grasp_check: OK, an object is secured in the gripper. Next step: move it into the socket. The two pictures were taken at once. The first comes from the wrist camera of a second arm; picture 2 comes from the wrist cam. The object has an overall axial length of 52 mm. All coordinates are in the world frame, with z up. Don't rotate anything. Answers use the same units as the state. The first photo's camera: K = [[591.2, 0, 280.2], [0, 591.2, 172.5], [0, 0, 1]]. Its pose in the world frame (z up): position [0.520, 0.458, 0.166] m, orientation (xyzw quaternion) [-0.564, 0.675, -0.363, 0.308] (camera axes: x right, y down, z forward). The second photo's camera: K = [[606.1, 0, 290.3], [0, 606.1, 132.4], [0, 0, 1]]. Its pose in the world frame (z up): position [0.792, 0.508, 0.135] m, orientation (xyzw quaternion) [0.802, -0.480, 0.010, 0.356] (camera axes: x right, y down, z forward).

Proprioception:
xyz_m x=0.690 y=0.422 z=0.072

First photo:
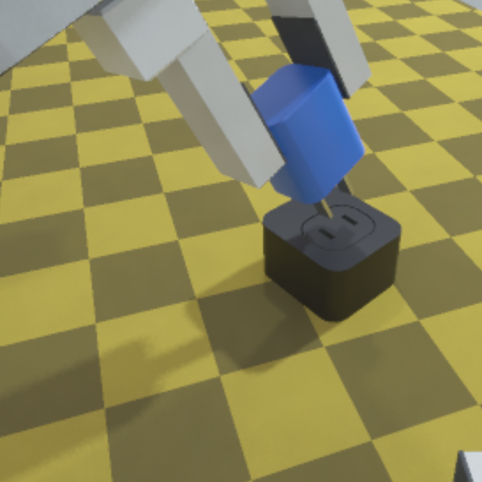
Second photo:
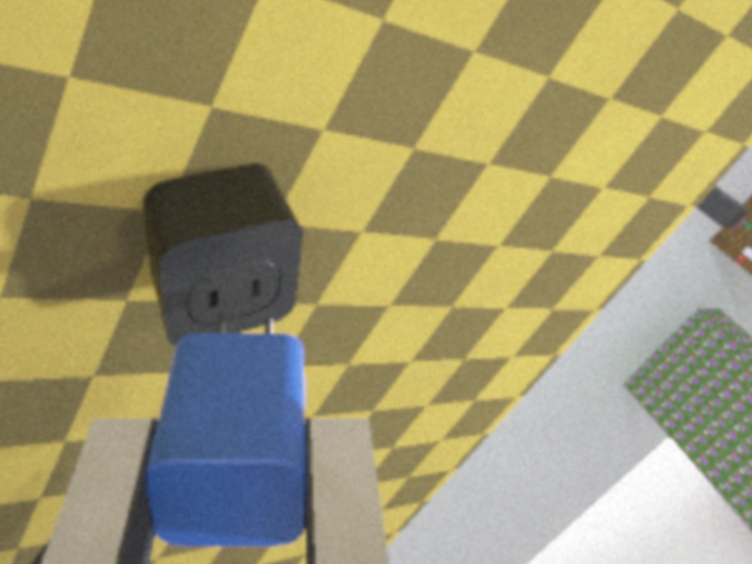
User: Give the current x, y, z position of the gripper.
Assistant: x=0.690 y=0.422 z=0.072

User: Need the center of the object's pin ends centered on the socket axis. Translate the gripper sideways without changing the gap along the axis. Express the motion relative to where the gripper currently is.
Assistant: x=-0.001 y=-0.001 z=0.000

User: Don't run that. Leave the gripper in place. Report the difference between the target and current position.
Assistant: x=0.000 y=0.000 z=0.000
